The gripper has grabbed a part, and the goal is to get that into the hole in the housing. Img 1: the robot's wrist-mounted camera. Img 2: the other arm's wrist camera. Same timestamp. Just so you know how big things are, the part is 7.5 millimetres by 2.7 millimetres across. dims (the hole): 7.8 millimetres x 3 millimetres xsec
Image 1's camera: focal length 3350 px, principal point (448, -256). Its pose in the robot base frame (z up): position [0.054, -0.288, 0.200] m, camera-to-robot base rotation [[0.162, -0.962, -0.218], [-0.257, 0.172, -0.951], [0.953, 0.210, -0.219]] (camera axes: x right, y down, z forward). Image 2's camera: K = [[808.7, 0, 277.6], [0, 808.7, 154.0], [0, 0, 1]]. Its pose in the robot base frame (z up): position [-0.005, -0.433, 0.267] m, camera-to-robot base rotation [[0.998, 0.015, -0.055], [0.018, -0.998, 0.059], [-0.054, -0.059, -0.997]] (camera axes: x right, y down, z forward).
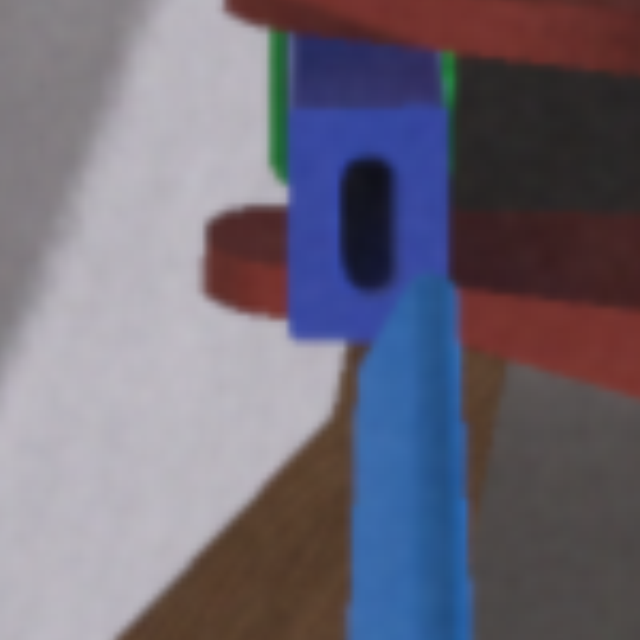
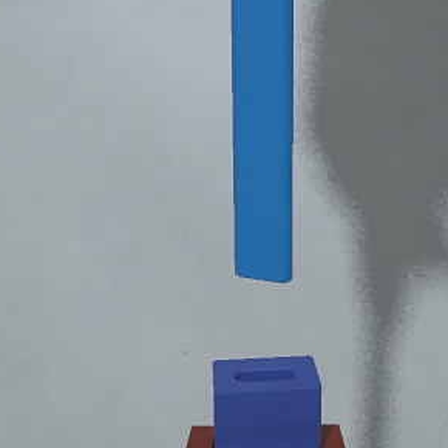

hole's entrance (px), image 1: (367, 226)
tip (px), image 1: (407, 336)
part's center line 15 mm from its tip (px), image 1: (407, 467)
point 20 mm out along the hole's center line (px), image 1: (372, 377)
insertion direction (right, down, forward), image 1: [-0.04, -0.23, 0.97]
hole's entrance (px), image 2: (265, 373)
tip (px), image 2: (263, 276)
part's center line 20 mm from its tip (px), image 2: (262, 116)
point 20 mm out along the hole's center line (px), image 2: (265, 226)
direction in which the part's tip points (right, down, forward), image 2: [0.00, 0.98, 0.22]
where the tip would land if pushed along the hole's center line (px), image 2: (263, 381)
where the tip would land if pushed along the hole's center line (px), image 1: (400, 232)

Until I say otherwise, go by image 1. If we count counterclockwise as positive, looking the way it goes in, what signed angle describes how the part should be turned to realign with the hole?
29°

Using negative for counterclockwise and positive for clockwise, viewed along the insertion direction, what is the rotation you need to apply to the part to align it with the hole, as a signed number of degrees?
-29°

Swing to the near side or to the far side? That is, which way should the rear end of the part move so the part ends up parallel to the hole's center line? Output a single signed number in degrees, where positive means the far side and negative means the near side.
0

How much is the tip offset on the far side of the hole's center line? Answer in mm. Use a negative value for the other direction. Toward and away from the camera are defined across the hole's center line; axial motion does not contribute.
+0.5

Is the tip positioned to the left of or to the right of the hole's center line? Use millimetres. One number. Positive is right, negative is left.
+1.8

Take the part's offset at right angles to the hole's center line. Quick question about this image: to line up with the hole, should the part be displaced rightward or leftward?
It should be displaced leftward.
